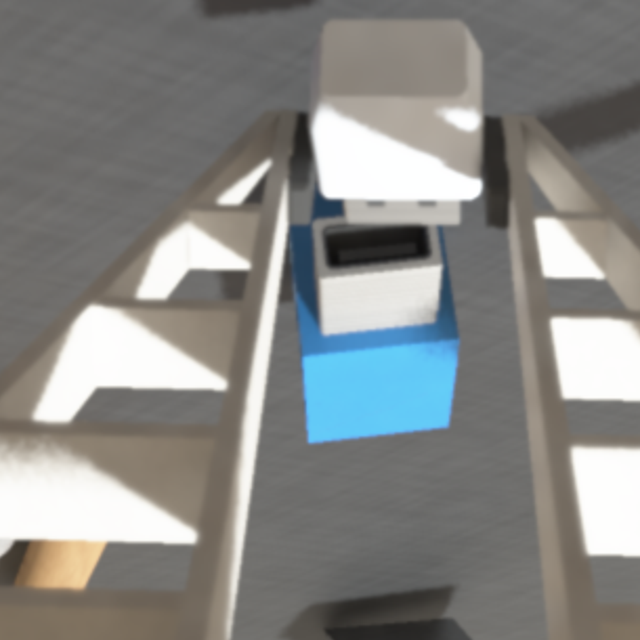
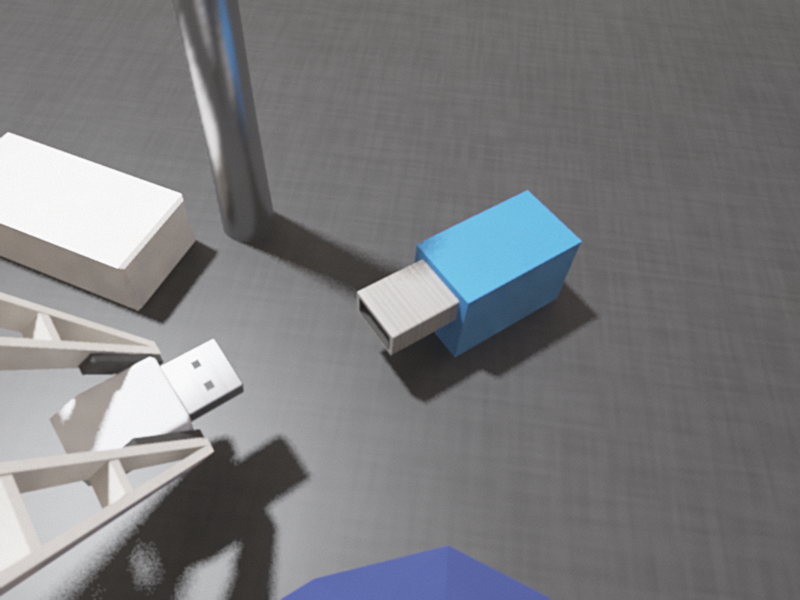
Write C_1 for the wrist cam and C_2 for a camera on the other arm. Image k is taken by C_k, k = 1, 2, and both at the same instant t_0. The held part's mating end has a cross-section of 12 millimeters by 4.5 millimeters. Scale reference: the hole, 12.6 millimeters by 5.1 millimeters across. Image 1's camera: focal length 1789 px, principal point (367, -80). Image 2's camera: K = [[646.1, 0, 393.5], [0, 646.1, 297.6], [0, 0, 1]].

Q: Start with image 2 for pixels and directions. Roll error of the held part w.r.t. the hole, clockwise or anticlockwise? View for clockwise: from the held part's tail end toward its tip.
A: Clockwise

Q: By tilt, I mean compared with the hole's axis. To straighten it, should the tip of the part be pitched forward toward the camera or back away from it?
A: The tip should be pitched forward toward the camera.

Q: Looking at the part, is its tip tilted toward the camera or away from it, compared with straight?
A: away

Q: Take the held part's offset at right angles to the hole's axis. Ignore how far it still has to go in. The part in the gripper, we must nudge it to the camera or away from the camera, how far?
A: Away from the camera, 9.0 mm.

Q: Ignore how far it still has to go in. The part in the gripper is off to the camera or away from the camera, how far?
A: To the camera, 9.0 mm.
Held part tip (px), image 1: (403, 204)
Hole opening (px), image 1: (376, 242)
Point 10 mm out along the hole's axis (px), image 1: (377, 209)
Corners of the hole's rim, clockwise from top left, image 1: (324, 229), (423, 218), (429, 256), (329, 267)
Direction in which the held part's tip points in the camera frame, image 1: [0.04, 0.54, 0.84]
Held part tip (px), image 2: (229, 365)
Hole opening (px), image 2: (374, 323)
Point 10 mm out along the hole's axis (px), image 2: (337, 342)
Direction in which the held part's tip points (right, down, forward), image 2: [0.80, -0.45, 0.39]
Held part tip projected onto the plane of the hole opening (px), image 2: (372, 292)
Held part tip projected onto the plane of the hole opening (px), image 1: (396, 325)
